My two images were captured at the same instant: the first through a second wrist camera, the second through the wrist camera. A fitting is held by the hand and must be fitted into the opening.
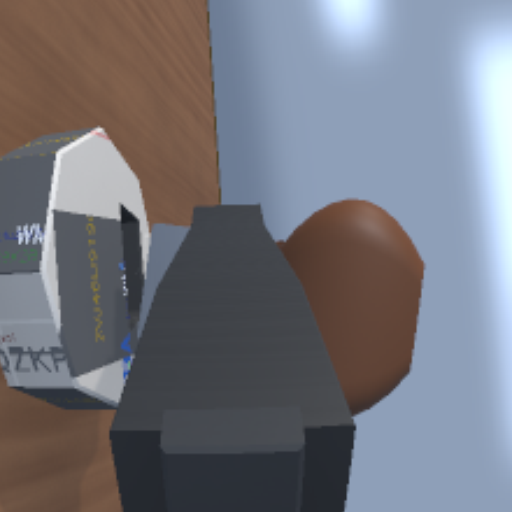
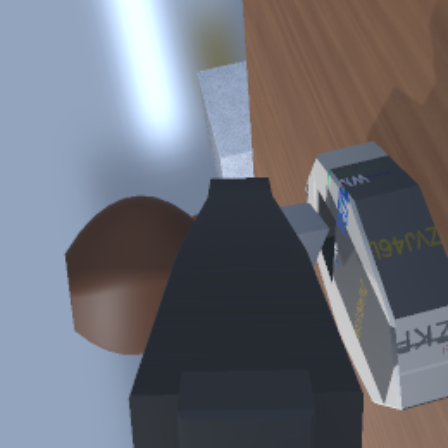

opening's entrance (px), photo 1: x=134, y=266
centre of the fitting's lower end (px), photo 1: x=153, y=281
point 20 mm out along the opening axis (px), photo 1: x=199, y=260
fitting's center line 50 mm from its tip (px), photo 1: x=328, y=308
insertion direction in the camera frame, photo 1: [-0.97, 0.13, 0.21]
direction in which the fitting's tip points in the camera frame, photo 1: [-0.93, -0.07, 0.35]
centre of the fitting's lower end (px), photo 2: x=309, y=243
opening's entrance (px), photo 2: x=325, y=234
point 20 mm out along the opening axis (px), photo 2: x=266, y=249
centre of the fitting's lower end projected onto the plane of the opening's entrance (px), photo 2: x=330, y=237
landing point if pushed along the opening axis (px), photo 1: x=130, y=283
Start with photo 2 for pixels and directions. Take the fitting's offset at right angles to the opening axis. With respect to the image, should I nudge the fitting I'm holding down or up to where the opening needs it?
up
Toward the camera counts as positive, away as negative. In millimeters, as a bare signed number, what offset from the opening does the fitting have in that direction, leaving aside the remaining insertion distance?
6
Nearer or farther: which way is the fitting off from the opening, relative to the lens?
Nearer
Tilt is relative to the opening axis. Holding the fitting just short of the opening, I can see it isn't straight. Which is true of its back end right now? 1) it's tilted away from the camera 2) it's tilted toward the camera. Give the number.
2
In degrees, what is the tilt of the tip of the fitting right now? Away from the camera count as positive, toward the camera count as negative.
+14°
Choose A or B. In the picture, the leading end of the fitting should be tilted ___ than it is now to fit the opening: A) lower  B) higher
B
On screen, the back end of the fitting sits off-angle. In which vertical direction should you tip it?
Down
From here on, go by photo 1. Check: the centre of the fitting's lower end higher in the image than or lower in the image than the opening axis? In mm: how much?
lower, 5 mm
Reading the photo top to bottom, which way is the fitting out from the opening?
Toward the bottom
